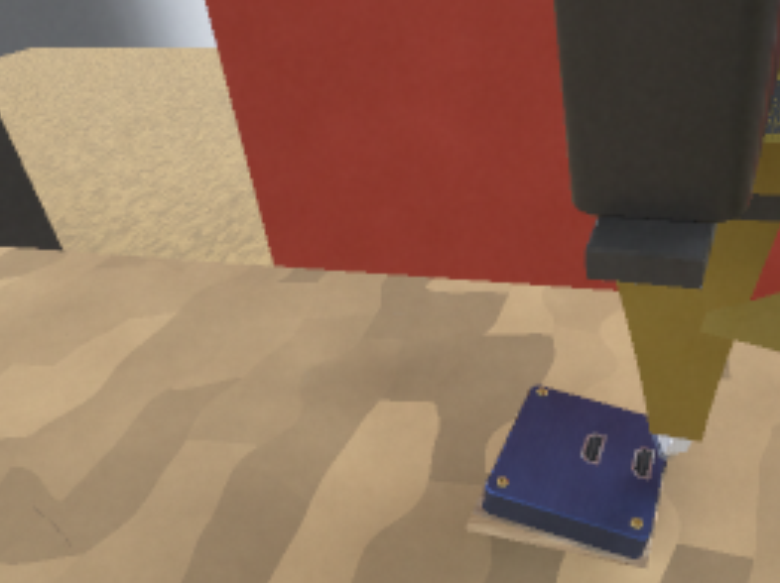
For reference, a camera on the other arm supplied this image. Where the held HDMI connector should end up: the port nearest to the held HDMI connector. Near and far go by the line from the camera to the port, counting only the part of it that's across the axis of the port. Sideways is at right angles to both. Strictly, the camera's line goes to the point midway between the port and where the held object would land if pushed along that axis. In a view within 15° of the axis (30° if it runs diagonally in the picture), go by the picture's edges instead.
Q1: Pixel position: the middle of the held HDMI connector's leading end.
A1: (661, 444)
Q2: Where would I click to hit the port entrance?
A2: (642, 462)
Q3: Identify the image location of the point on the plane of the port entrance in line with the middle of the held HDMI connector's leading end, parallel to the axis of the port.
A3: (653, 463)
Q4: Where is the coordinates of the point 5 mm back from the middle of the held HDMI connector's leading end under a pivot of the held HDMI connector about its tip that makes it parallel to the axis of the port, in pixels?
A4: (665, 433)
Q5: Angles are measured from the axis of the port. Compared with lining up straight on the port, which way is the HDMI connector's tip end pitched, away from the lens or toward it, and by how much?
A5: Away from the lens, 16.8°
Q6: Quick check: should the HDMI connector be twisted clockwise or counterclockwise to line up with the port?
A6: clockwise
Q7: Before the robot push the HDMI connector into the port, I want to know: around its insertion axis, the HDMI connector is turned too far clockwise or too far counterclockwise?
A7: Too far counterclockwise
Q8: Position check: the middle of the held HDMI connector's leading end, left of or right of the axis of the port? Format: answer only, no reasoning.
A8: right
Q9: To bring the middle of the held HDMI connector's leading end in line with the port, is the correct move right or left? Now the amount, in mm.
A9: left, 3.8 mm
